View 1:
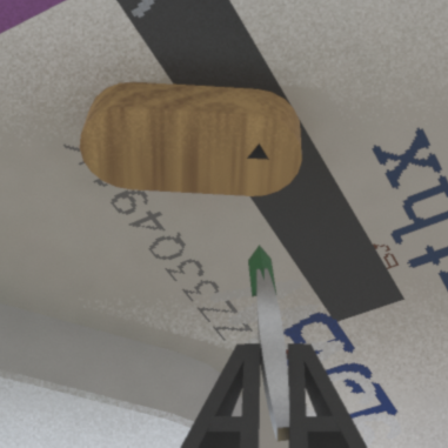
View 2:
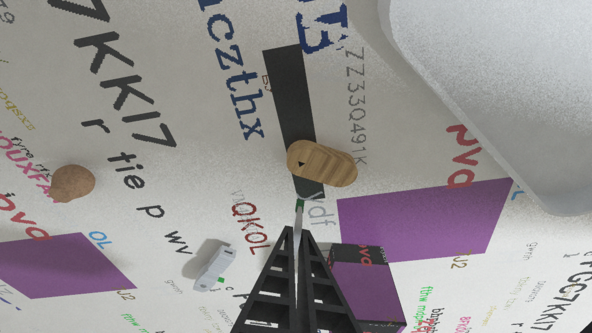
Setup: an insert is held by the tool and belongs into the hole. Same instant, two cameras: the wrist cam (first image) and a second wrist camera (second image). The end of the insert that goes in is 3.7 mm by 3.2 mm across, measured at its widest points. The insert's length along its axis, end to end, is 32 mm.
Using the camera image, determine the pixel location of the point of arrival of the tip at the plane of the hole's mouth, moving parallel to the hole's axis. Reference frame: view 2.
(299, 165)
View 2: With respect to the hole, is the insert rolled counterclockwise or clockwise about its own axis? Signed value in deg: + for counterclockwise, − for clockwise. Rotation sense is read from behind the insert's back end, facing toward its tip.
4
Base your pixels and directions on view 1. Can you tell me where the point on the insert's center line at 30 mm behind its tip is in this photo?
(281, 422)
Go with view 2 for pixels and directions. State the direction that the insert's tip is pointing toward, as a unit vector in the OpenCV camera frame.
[0.10, -0.57, 0.82]
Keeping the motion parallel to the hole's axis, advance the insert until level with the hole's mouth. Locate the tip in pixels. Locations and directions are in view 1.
(261, 149)
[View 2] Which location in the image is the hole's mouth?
(301, 164)
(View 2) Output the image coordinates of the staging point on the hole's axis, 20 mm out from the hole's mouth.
(301, 189)
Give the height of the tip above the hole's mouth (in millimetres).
27.4 mm
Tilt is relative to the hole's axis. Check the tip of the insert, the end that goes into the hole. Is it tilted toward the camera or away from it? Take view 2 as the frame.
Away from it
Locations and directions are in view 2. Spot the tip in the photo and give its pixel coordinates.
(299, 201)
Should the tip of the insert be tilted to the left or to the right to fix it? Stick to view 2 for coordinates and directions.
The tip should be tilted to the left.
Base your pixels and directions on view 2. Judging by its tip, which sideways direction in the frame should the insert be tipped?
Left
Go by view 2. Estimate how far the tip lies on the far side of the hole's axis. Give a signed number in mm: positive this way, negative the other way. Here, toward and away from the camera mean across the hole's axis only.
0.8
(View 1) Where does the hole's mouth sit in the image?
(258, 153)
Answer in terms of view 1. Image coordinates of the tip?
(259, 254)
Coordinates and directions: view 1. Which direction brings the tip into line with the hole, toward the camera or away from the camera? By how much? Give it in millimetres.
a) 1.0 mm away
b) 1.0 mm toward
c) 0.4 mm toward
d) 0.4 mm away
a
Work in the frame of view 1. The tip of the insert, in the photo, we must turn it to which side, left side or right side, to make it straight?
right
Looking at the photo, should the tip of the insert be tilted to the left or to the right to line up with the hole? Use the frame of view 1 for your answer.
To the right.
